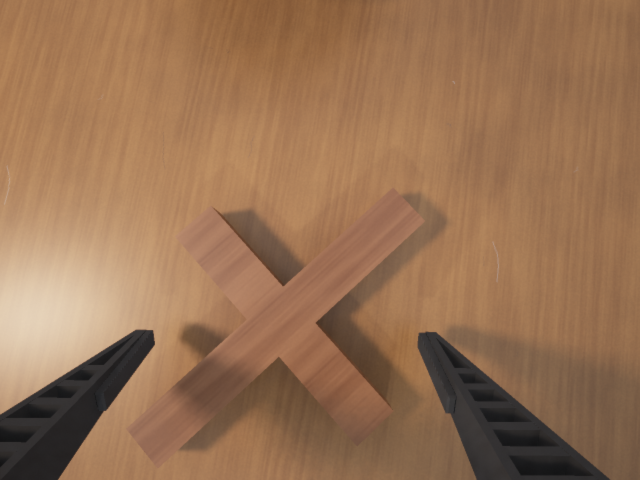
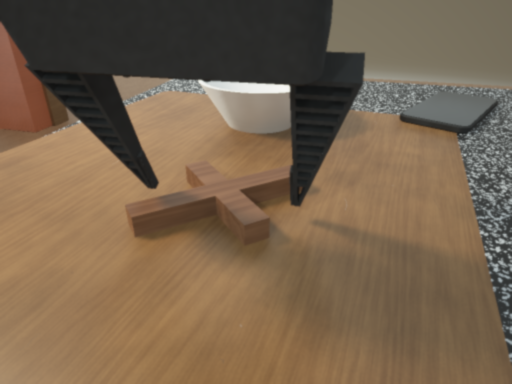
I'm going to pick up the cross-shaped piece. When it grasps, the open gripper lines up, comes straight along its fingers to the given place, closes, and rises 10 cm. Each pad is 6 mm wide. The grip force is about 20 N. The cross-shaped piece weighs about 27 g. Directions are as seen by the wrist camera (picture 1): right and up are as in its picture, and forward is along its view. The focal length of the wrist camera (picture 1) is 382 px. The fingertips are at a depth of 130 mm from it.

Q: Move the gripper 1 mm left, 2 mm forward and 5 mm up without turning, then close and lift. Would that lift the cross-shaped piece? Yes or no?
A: Yes

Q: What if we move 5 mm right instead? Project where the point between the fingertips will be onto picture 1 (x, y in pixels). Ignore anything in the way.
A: (301, 338)

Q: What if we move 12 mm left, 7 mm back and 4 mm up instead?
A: (246, 332)
